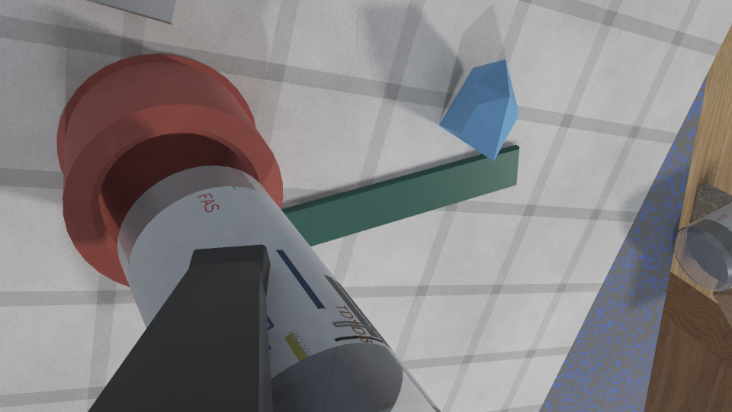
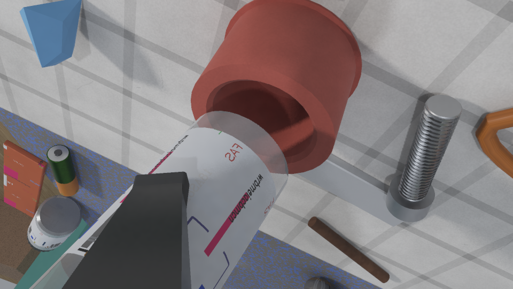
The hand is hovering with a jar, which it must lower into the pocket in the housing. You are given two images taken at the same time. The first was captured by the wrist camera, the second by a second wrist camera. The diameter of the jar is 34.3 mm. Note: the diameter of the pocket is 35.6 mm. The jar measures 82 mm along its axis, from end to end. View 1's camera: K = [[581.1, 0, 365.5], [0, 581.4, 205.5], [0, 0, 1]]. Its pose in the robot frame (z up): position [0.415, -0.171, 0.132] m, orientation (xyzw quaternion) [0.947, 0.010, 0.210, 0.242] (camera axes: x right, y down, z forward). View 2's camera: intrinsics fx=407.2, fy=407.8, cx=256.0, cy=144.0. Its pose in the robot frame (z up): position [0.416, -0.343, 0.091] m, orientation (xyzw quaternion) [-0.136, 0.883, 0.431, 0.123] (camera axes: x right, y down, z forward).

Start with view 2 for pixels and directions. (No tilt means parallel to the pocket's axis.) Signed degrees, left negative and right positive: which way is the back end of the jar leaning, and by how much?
-10°

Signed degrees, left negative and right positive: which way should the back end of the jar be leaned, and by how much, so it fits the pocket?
+10°

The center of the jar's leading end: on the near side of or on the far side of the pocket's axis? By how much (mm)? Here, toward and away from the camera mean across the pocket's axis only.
far side, 0.8 mm

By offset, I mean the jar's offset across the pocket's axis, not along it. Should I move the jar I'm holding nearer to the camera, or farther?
I should move it nearer.

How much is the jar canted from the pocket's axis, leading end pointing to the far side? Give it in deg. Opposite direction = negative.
4
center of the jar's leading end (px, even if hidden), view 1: (197, 229)
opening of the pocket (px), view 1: (181, 205)
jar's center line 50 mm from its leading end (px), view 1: (296, 397)
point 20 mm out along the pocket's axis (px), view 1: (194, 249)
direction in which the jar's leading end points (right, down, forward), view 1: [-0.52, -0.53, 0.67]
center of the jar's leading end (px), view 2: (241, 153)
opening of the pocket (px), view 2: (259, 125)
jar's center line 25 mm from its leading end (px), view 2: (197, 209)
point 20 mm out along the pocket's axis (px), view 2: (238, 172)
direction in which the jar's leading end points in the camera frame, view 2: [0.47, -0.60, 0.65]
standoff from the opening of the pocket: 12.7 mm
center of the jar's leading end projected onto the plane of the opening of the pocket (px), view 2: (254, 124)
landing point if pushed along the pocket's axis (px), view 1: (188, 202)

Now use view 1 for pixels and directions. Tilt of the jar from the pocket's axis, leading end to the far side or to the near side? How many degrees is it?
near side, 8°

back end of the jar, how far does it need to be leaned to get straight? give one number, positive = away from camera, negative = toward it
-8°
